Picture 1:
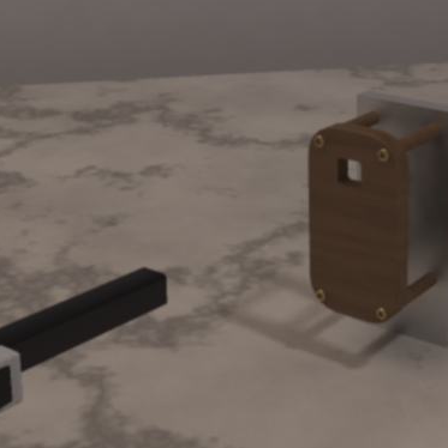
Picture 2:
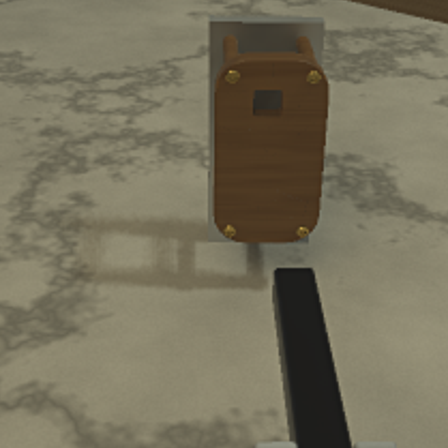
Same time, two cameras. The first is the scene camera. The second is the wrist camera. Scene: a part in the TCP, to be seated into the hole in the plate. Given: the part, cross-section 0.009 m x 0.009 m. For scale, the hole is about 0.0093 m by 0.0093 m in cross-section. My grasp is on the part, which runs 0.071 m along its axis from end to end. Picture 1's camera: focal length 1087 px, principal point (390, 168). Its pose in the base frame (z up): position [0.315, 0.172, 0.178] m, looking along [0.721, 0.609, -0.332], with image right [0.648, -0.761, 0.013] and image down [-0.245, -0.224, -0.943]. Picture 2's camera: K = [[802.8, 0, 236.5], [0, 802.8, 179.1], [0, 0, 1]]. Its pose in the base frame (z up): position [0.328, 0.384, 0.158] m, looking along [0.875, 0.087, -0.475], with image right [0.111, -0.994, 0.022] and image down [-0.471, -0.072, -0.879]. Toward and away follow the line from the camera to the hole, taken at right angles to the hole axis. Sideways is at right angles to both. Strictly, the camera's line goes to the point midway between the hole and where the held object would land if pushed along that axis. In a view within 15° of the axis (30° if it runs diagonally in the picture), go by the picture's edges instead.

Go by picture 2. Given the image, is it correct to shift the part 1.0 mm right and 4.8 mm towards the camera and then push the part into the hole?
Not yet. Swing the part's back end 2.6° away from the camera, pivoting on its leading end. Then make that move, and slide it straight in.
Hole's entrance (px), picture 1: (348, 173)
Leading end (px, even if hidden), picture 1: (155, 285)
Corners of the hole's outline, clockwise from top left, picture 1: (337, 157), (360, 162), (360, 189), (337, 183)
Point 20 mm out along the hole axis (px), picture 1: (312, 191)
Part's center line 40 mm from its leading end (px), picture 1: (33, 339)
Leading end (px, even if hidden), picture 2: (292, 284)
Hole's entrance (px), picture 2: (268, 103)
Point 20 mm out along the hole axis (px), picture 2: (272, 130)
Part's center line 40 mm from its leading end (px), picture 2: (314, 410)
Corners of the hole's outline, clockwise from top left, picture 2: (253, 89), (283, 90), (282, 117), (252, 117)
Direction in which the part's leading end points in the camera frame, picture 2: [-0.03, -0.44, 0.90]
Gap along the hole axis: 89.4 mm
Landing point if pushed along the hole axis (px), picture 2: (267, 117)
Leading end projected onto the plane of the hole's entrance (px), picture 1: (348, 187)
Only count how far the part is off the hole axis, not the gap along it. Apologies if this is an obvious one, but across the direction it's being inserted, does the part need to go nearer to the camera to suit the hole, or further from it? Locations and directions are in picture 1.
nearer
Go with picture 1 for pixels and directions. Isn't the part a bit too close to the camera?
No
